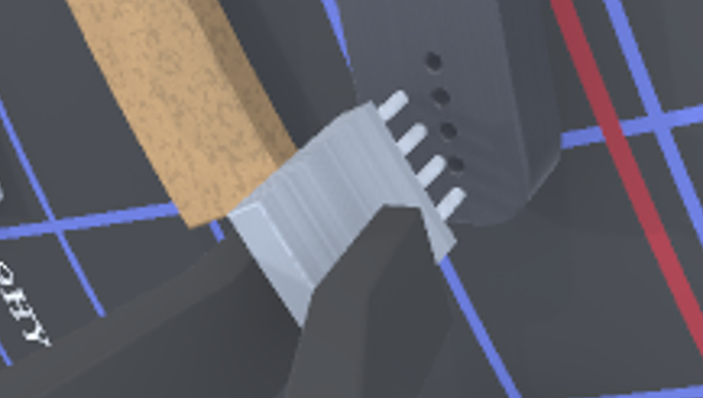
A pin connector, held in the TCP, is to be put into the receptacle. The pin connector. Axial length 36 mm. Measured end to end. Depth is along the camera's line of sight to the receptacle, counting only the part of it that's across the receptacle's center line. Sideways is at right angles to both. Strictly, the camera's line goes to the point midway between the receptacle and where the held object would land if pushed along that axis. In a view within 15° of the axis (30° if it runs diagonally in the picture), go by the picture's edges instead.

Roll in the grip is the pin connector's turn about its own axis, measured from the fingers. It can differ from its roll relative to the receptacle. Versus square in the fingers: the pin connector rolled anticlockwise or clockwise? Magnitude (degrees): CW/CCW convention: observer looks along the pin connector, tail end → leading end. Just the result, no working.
anticlockwise, 22.2°
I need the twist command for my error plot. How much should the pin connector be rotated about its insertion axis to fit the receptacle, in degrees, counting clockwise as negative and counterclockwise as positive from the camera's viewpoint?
-22.2°
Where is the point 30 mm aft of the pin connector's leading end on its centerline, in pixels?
(319, 260)
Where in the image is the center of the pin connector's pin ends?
(429, 146)
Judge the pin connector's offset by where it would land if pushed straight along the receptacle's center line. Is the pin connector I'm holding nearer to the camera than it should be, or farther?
It's farther than it should be.
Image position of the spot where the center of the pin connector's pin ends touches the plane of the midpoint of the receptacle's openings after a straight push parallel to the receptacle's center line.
(433, 142)
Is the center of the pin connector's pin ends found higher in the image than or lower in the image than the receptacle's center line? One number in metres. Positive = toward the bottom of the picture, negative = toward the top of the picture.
+0.0016
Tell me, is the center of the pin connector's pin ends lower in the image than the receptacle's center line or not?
yes
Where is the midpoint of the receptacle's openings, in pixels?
(443, 115)
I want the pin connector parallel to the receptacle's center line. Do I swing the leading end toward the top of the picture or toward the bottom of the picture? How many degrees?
0.0°
